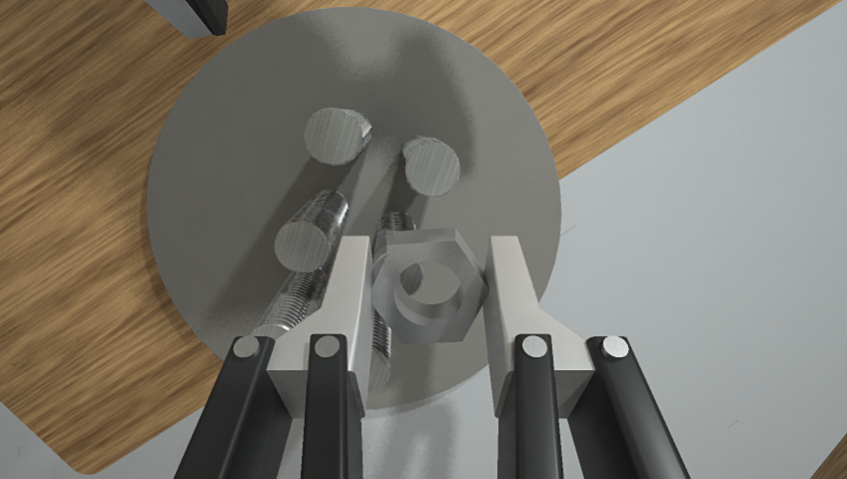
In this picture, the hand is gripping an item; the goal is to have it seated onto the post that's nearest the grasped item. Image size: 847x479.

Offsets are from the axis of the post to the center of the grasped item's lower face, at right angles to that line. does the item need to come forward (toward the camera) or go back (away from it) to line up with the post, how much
back, 3 mm

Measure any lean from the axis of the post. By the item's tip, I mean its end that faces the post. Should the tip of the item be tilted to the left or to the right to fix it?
The tip should be tilted to the left.

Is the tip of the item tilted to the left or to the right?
The tip is tilted to the right.

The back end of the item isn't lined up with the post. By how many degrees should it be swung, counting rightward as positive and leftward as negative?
+6.6°

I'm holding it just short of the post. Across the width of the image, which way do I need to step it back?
To the left.
